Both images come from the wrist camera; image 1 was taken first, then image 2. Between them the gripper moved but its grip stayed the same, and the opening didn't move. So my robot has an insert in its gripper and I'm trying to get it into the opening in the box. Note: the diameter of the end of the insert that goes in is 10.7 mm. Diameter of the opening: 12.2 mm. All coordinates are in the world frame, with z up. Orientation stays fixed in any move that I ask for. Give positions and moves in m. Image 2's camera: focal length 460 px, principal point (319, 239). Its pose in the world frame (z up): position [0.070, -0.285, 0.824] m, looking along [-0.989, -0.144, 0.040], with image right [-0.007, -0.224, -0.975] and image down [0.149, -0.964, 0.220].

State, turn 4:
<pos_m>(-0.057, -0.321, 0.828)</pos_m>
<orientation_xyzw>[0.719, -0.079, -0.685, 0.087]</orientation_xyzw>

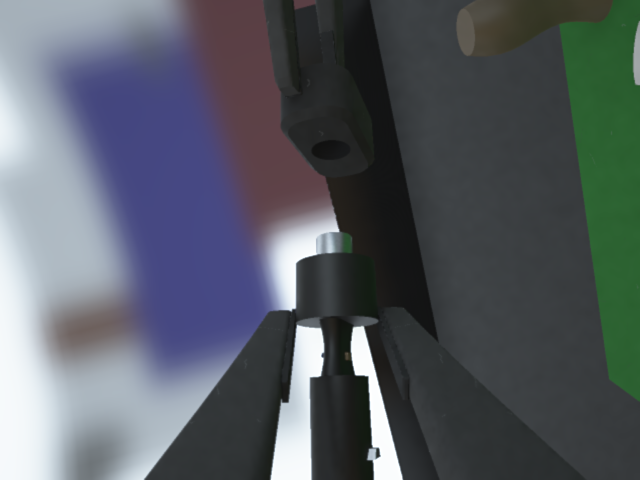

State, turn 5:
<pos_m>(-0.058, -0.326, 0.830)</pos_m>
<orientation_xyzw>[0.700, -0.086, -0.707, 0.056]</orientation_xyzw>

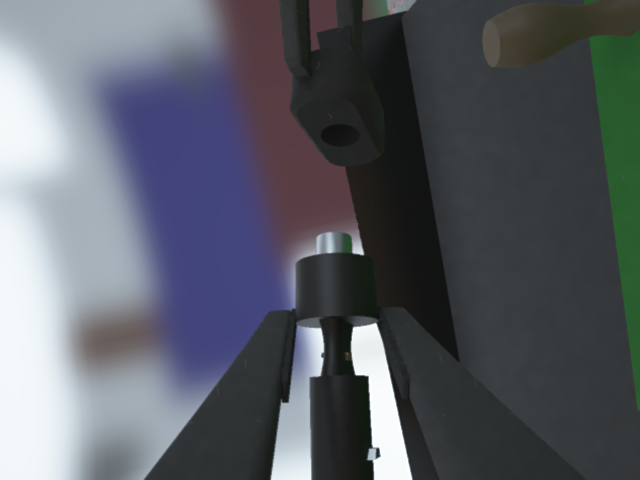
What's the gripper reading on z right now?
0.830 m
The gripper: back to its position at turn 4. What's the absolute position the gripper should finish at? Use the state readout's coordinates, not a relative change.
(-0.057, -0.321, 0.828)
